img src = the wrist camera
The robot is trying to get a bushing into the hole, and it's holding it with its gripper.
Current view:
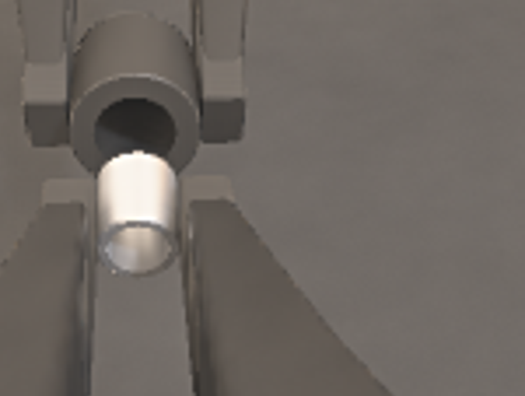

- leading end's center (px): [136, 183]
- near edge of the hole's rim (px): [134, 97]
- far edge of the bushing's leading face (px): [137, 213]
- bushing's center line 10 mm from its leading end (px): [137, 226]
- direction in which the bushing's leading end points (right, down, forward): [-0.01, -0.64, 0.77]
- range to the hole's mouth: 16.1 cm
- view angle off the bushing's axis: 40 deg
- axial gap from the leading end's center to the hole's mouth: 12.1 mm
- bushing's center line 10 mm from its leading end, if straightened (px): [137, 221]
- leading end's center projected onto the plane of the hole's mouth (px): [136, 143]

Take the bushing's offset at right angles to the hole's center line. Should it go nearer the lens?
Yes

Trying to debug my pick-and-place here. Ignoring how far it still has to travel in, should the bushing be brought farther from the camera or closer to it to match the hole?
Closer

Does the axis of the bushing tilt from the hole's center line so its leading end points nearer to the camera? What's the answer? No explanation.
yes

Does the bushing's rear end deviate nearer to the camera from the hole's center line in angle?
no
